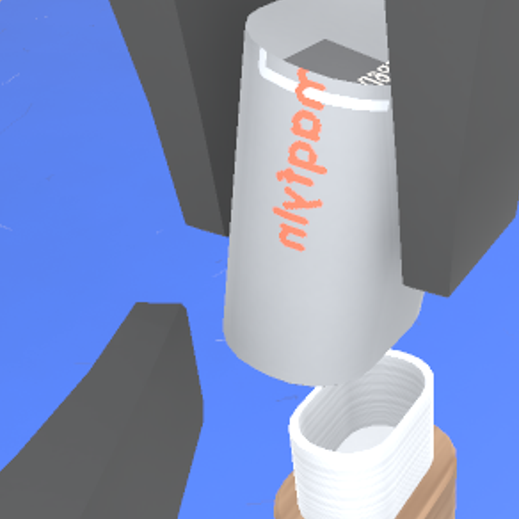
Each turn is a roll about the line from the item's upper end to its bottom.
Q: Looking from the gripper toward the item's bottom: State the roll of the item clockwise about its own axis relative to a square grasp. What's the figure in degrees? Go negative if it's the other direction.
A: 0
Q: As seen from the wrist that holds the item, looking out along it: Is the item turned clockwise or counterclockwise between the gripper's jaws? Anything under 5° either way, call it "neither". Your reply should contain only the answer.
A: neither
